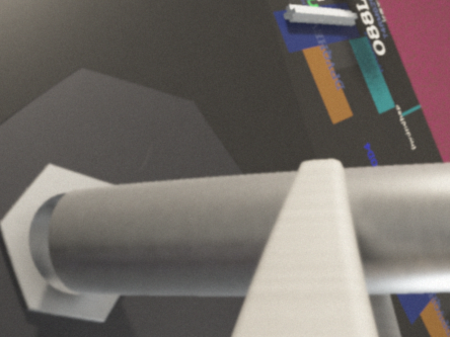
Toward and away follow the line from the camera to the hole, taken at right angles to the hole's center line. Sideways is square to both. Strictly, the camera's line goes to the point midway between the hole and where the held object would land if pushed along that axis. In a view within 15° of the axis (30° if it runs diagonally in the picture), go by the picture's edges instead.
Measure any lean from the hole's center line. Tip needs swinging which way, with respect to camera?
Away from the camera.
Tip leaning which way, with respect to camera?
Toward the camera.
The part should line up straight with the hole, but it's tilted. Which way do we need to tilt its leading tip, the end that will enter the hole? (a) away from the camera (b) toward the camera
a
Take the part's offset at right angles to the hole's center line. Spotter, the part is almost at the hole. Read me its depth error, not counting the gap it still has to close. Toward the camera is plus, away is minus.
+1.2 mm
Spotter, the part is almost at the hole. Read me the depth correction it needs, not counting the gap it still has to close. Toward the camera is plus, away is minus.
-1.2 mm
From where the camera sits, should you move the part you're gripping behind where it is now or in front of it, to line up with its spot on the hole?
Behind
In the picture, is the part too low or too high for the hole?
It's too low in the picture.
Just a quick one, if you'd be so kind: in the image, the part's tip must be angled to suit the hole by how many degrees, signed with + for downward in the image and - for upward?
+20°
